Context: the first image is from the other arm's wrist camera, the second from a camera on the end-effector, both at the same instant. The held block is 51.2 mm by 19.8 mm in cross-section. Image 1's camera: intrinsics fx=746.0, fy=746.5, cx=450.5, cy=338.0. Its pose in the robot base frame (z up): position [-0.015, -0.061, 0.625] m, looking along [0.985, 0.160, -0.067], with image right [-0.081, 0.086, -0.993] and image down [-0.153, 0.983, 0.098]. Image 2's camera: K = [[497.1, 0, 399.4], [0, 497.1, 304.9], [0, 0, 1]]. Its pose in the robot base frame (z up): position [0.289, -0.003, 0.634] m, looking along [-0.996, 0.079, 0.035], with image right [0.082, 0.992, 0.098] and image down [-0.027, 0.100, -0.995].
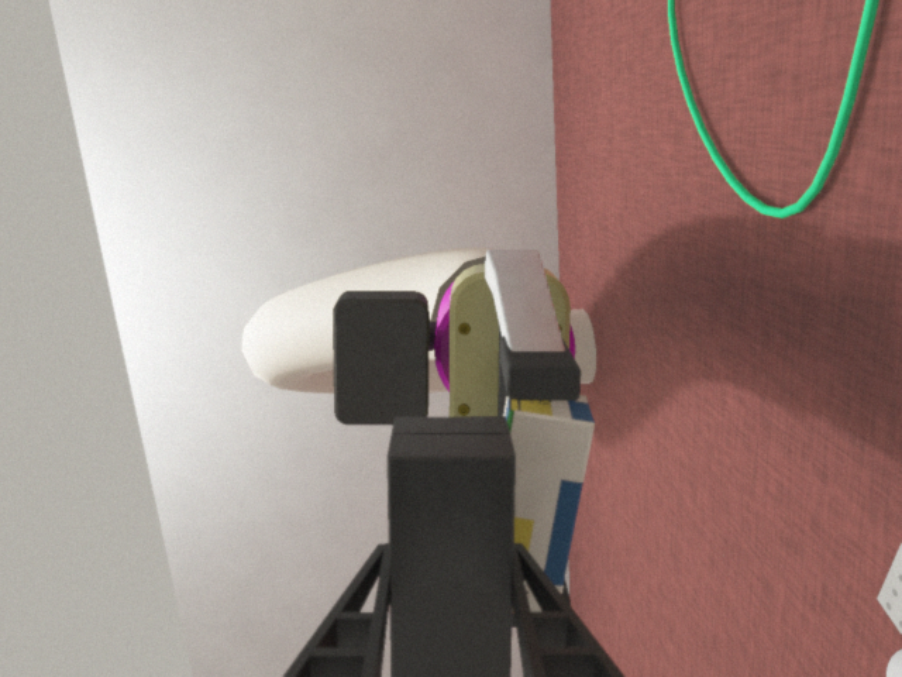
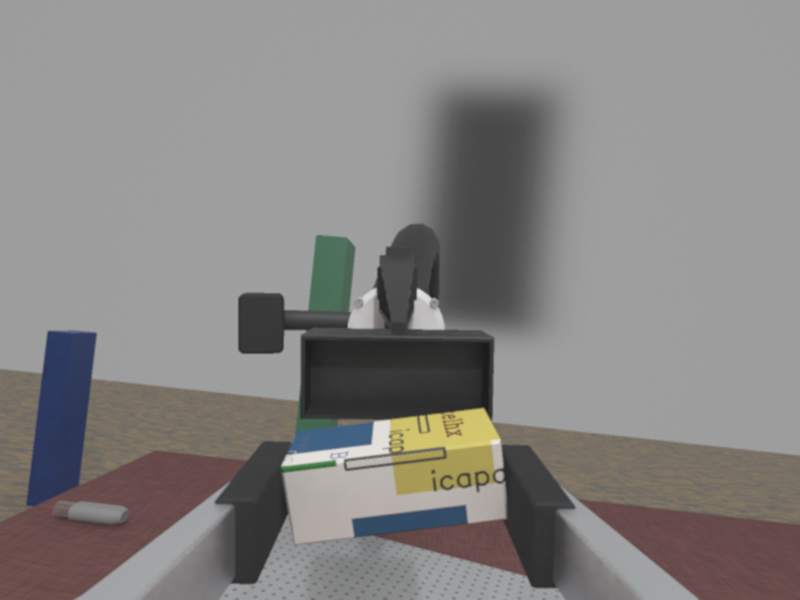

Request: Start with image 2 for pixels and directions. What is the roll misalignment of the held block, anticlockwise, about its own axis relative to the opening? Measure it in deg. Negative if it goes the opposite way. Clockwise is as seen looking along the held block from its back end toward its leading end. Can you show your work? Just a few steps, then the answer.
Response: Across its leading end, its midline runs from (306,463) to (484,441)
Matched to the opening, that would run from (305,452) to (484,453)
So it's rolled about 8° anticlockwise
Answer: 8

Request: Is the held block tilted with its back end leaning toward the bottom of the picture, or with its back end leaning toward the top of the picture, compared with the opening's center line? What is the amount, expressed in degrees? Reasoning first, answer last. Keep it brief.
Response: Leading end at (395,452)
20 mm back along its center line: (395,488)
If it were straight, that would be at (395,481)
The difference has a component of 7.5 px toward the bottom of the picture
At about 4.14 px/mm, that's 7.5 / 4.14 = 1.8 mm
Its back end leans asin(1.8 / 20) = 5° that way, so its leading end points toward the top of the picture
Answer: Down, 5°

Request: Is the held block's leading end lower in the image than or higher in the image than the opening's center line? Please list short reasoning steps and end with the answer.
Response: Leading end at (395,452), opening at (397,378)
Gap along the axis ≈ 5.9 mm
Pushed straight in, it lands at (395,446)
Its miss has a component of 67.6 px toward the bottom of the picture
Scale that way ≈ 3.43 px/mm
Offset = 67.6 / 3.43 = 19.7 mm
Answer: Lower

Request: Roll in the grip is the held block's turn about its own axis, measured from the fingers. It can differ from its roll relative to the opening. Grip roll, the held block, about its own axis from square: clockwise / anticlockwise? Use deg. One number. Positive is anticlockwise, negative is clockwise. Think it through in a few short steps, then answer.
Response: Across its leading end, its midline runs from (306,463) to (484,441)
Square in the fingers, that would run from (305,452) to (484,453)
So it's rolled about 8° anticlockwise
Answer: 8

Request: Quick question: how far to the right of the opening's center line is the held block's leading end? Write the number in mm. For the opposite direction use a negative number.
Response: -0.6

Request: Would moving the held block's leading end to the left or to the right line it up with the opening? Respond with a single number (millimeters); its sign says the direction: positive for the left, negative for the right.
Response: -0.6

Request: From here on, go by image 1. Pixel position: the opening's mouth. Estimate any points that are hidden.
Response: (449,532)

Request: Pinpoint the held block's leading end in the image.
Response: (533,519)

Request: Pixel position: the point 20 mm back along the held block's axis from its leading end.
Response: (531,484)

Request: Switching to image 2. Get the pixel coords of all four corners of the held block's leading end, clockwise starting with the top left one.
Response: (301,432), (481,410), (487,473), (311,494)

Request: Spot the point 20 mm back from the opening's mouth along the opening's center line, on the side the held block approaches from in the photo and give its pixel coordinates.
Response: (397,393)

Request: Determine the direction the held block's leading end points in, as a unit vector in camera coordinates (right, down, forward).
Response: [-0.02, -0.13, 0.99]

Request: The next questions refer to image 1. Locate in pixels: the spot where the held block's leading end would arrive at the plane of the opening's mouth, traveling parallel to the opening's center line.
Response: (536,531)

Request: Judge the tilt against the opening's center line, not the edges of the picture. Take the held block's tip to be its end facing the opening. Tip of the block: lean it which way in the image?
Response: Right

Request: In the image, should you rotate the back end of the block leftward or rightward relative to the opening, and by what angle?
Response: Leftward, 5°
